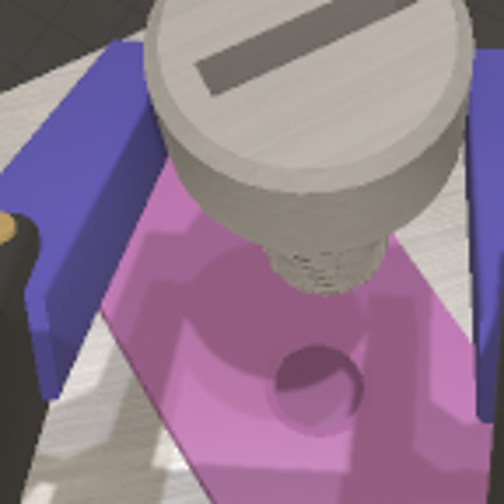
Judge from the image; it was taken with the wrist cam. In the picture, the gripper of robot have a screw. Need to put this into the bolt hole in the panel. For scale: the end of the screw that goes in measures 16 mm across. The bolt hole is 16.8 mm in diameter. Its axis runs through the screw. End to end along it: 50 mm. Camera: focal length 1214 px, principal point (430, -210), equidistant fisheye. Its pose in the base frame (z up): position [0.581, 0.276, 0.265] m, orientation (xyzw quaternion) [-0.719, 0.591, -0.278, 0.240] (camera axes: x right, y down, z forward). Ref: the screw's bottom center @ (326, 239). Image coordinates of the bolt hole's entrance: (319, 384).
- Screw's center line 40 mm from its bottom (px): (311, 85)
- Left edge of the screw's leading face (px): (268, 237)
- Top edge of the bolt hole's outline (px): (320, 343)
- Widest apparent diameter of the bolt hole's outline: 90 px
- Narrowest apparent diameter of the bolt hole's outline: 83 px
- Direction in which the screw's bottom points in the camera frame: [-0.04, 0.68, 0.73]

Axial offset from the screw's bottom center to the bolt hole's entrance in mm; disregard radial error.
Unclear when looking along the axis: probably 75 to 100 mm. A look from the side would help.
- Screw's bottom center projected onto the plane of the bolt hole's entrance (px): (307, 397)

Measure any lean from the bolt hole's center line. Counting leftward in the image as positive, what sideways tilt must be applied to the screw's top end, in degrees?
-5°

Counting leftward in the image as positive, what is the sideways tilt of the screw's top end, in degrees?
5°

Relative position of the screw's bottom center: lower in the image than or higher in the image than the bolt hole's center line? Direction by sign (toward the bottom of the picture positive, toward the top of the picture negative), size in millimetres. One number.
+2.6

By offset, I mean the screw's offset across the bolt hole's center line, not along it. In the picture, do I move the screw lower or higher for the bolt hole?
Move it higher in the picture.

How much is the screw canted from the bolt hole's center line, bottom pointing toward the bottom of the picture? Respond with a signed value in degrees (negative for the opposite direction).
+1

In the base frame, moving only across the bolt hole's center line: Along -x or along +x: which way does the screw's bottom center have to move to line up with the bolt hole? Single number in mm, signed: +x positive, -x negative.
+2.9

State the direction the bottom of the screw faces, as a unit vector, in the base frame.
[0.00, -0.08, -1.00]

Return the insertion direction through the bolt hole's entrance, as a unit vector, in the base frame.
[0.00, 0.00, -1.00]
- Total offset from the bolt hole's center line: 3.3 mm
